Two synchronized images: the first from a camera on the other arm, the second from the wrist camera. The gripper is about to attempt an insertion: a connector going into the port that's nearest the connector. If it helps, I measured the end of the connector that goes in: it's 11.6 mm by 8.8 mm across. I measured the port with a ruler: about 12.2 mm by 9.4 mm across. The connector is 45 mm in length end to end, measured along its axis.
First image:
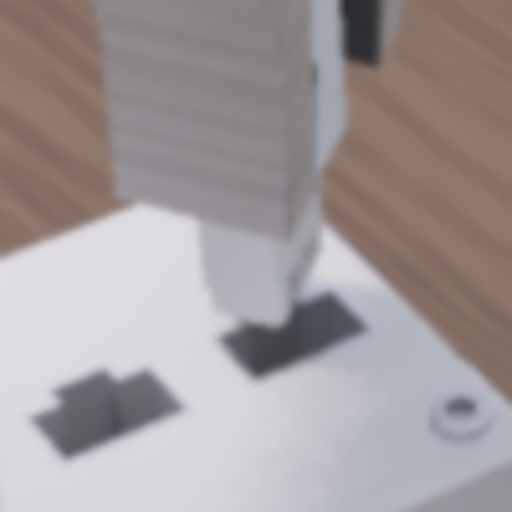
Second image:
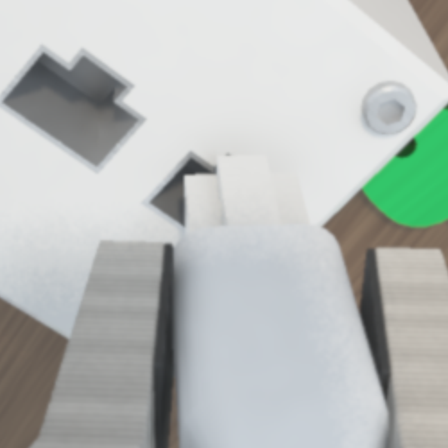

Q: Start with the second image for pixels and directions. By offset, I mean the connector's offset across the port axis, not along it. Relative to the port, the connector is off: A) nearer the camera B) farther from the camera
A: A

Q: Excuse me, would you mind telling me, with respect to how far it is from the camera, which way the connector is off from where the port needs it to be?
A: Too near the camera

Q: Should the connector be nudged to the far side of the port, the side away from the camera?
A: Yes

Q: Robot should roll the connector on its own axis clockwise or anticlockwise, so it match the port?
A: clockwise

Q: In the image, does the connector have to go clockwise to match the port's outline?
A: Yes.

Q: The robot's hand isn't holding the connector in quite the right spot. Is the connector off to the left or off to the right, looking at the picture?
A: It's off to the right.

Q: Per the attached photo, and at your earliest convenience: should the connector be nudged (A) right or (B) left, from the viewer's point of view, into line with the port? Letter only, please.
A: B

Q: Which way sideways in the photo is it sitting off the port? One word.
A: right
